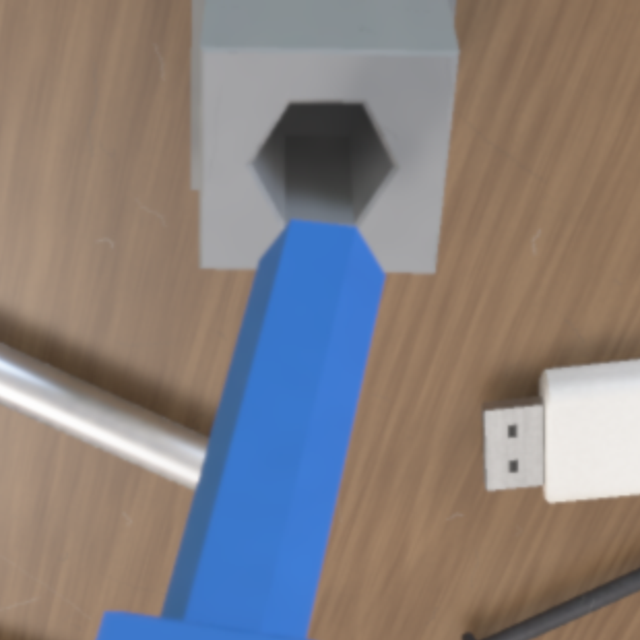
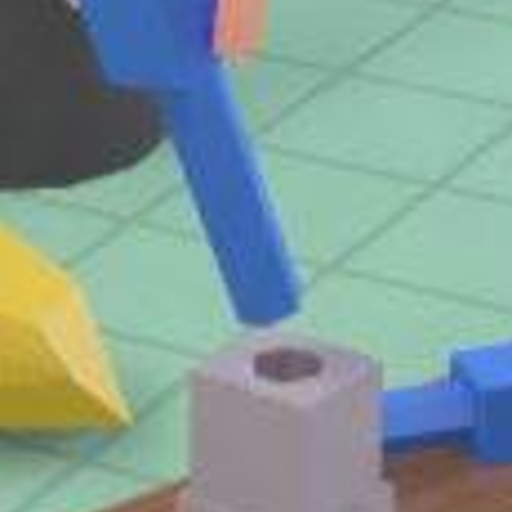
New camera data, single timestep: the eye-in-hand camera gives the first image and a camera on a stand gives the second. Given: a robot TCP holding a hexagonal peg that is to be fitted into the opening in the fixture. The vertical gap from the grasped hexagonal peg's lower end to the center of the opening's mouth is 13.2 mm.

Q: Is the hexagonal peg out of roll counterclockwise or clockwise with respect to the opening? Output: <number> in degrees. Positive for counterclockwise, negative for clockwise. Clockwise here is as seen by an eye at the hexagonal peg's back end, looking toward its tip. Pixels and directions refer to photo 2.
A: 0
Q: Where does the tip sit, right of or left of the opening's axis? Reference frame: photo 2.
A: Left
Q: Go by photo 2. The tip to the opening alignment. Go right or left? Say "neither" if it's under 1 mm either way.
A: Right
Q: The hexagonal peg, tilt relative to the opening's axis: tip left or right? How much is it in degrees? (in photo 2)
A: Right, 18°
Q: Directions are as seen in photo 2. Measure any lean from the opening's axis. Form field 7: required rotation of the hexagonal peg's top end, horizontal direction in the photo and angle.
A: Right, 18°
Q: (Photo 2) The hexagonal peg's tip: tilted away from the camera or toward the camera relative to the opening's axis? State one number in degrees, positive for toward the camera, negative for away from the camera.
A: -8
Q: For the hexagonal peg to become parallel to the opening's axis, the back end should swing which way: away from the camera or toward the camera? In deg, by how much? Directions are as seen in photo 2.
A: Away, 8°
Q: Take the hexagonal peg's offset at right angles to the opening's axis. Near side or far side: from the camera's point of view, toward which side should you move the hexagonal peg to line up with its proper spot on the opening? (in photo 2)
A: Far side
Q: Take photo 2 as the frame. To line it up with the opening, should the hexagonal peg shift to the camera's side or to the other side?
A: the other side
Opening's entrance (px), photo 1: [322, 166]
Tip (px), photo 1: [322, 267]
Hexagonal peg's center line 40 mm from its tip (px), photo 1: [245, 575]
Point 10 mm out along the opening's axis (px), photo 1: [324, 206]
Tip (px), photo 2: [270, 306]
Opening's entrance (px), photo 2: [286, 363]
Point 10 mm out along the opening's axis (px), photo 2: [286, 313]
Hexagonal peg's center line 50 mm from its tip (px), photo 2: [184, 69]
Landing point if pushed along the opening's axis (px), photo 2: [270, 373]
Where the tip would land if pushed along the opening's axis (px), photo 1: [320, 211]
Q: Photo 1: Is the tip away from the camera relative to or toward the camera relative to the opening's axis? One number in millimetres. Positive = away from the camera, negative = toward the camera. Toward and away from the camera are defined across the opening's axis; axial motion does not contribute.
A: 4.9
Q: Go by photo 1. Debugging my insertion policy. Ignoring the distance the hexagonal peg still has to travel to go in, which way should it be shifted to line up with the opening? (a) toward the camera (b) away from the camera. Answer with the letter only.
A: a
